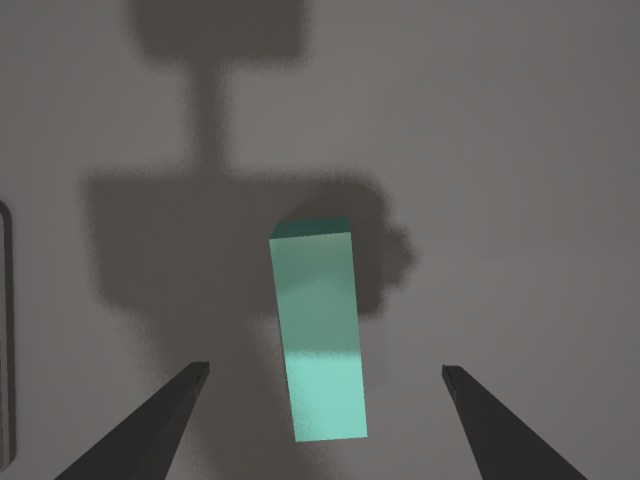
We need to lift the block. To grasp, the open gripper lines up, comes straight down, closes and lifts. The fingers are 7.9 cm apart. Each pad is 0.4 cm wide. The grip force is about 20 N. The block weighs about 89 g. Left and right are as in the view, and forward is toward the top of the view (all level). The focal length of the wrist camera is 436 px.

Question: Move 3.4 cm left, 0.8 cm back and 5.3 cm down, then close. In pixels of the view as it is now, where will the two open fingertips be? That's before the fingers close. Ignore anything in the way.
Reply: (168, 318) and (338, 321)

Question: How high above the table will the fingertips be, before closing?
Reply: 1.5 cm

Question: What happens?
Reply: A finger hits the block on the way in.

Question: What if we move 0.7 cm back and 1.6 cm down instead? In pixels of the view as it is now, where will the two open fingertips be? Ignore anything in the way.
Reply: (221, 360) and (429, 363)

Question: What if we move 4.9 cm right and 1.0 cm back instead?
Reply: (351, 392) and (582, 396)

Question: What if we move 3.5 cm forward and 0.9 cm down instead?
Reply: (209, 259) and (442, 262)

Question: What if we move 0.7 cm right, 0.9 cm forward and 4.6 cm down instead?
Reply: (252, 292) and (433, 294)

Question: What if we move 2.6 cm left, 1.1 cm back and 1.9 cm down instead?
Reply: (158, 364) and (360, 367)

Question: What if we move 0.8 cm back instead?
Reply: (211, 387) and (440, 390)

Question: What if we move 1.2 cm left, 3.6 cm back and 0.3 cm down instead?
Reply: (187, 447) and (401, 450)
